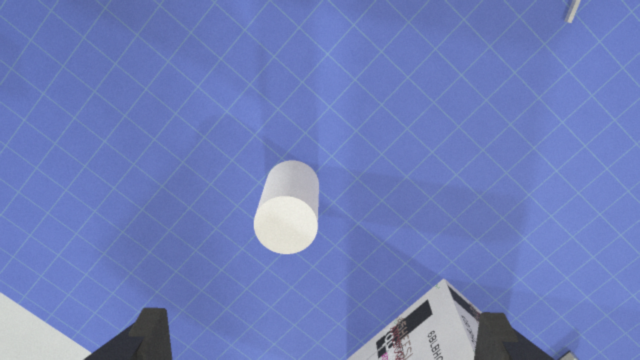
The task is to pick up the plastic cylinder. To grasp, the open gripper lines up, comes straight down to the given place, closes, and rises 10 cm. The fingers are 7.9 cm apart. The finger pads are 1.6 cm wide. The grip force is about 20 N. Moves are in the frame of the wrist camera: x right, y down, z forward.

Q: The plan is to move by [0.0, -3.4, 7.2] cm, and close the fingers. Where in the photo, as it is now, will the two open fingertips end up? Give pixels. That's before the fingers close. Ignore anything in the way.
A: [222, 197] and [420, 200]

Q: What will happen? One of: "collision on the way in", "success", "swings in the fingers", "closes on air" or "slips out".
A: success

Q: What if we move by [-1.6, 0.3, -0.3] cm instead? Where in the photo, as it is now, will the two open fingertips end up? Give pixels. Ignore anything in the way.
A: [105, 352] and [416, 356]

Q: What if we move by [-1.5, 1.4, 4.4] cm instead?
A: [163, 340] and [392, 343]

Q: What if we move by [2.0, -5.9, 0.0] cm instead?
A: [249, 111] and [554, 114]

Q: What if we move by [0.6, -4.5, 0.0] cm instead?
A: [194, 164] and [499, 167]
